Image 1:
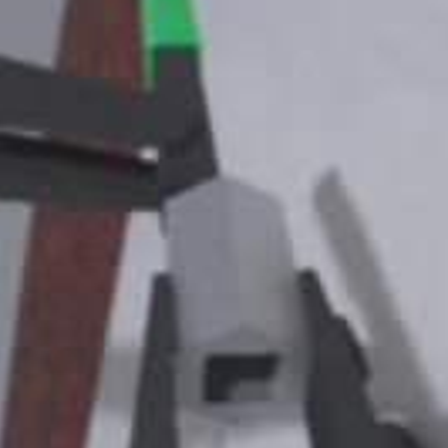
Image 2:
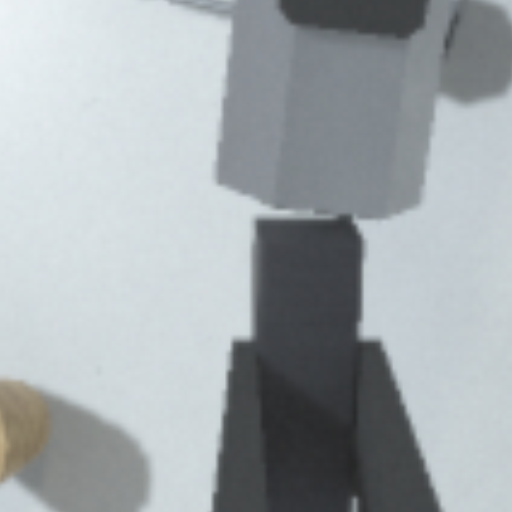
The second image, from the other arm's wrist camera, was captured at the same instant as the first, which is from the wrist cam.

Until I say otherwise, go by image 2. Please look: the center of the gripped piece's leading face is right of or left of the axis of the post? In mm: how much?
Right, 1 mm
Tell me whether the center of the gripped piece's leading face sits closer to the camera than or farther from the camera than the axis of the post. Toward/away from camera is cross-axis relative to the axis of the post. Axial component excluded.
Farther
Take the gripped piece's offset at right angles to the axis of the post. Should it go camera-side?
Yes.
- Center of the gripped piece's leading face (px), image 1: (222, 225)
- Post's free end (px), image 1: (191, 210)
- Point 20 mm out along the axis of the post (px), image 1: (198, 267)
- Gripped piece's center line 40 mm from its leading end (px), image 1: (240, 375)
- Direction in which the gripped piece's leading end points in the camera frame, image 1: [-0.01, -0.67, 0.74]
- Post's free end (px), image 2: (306, 228)
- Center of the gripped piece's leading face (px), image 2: (318, 194)
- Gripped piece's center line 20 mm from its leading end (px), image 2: (338, 36)
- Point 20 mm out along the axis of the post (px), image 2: (309, 64)
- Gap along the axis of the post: 3 mm
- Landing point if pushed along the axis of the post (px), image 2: (317, 217)
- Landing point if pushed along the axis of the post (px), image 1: (220, 217)
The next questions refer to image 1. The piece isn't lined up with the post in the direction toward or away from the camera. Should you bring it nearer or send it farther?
Nearer
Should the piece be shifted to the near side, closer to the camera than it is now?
Yes
